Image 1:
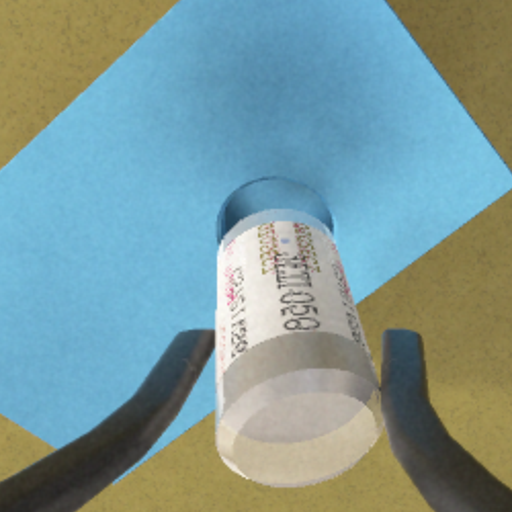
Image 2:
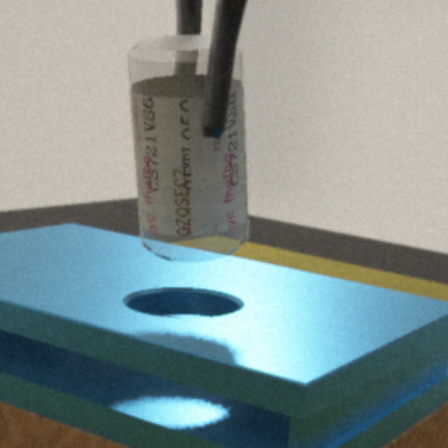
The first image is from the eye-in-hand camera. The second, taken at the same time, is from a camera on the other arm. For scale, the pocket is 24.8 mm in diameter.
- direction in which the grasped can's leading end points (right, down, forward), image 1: [-0.25, -0.52, 0.82]
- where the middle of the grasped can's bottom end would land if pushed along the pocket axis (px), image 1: (282, 226)

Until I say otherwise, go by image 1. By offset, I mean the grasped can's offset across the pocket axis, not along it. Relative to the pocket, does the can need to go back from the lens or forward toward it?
Back from the lens, 2 mm.
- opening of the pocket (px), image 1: (277, 233)
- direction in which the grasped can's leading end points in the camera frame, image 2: [-0.01, 0.95, 0.33]
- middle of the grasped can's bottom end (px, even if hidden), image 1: (278, 253)
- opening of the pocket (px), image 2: (184, 301)

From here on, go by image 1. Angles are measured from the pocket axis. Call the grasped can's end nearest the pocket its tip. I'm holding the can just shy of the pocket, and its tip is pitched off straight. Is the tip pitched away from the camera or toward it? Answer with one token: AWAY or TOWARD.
TOWARD

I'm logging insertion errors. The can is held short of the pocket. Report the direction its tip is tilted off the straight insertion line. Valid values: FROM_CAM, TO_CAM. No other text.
TO_CAM
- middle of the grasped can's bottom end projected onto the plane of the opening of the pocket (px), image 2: (192, 303)
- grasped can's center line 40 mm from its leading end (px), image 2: (185, 63)
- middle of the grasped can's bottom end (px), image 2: (195, 245)
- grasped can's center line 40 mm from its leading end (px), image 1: (302, 415)
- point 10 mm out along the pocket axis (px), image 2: (186, 257)
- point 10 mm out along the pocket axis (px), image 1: (273, 254)

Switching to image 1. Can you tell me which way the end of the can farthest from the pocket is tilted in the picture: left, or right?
Right

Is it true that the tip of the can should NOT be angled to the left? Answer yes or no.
yes
